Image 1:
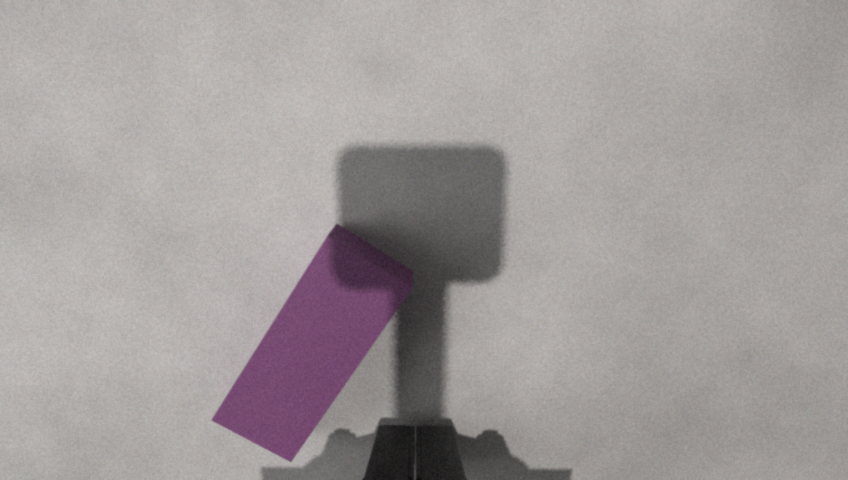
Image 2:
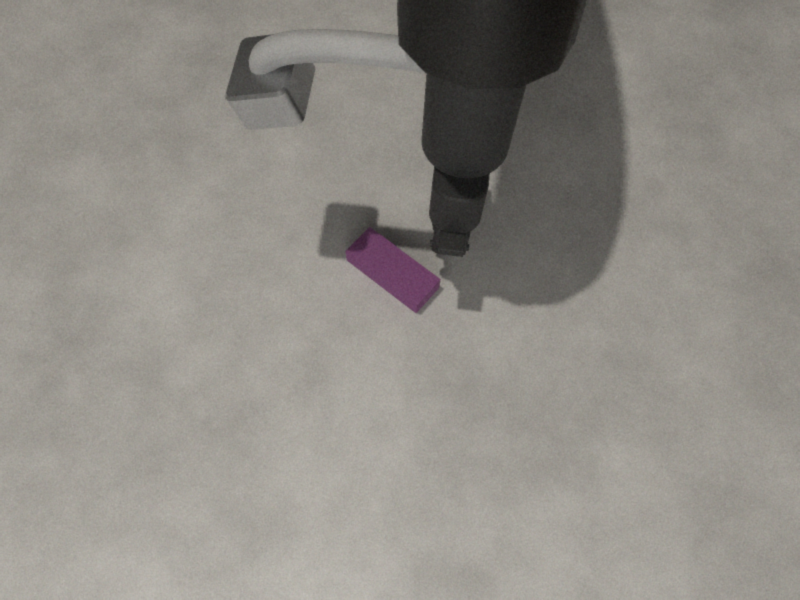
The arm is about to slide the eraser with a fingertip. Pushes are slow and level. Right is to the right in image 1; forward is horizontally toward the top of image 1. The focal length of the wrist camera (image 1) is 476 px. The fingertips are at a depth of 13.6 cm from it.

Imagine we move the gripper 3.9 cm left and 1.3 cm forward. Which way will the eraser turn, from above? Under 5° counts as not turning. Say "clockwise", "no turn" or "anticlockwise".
clockwise

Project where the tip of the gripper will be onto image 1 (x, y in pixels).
(272, 411)

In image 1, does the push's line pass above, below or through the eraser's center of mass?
Below it
